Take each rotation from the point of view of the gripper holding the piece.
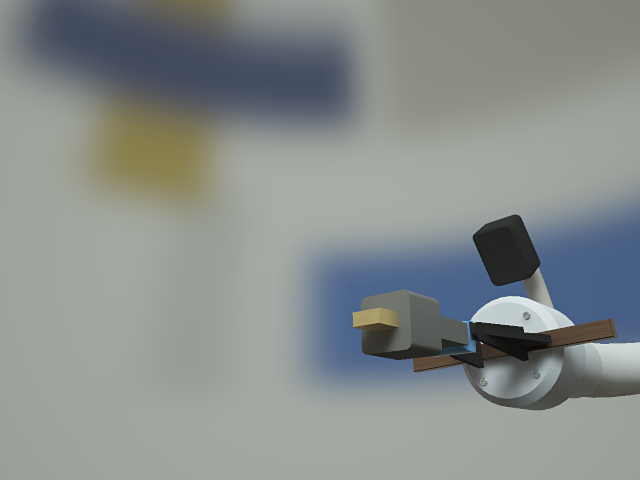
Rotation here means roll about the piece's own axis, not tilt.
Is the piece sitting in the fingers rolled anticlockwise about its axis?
yes
